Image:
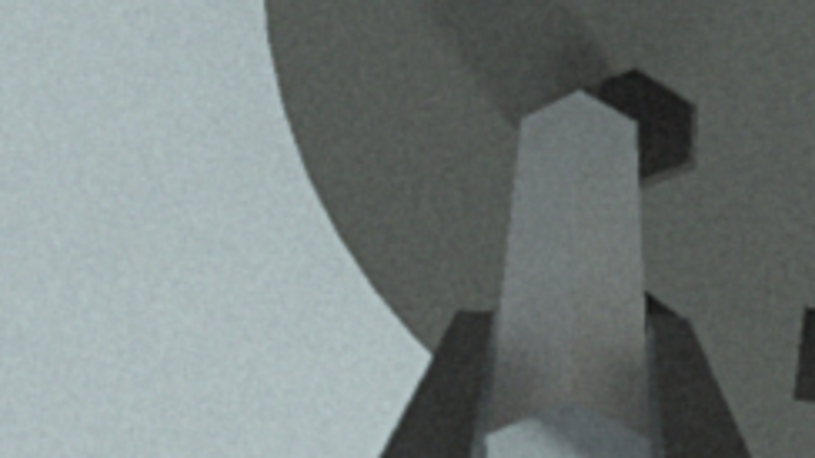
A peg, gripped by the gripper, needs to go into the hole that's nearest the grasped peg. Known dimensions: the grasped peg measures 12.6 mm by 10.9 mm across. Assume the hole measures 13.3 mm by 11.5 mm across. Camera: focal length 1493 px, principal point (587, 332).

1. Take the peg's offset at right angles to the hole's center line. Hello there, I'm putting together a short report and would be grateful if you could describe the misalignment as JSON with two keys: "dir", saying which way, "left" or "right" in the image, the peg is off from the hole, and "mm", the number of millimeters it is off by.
{"dir": "left", "mm": 4.4}
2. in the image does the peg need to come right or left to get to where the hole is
right
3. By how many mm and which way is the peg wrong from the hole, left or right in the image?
4.4 mm left
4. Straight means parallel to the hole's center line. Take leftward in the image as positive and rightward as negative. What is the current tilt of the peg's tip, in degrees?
8°
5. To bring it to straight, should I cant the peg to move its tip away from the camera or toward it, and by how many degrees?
Tip toward the camera, 10°
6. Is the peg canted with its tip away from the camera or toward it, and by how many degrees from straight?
Tip away from the camera, 10°
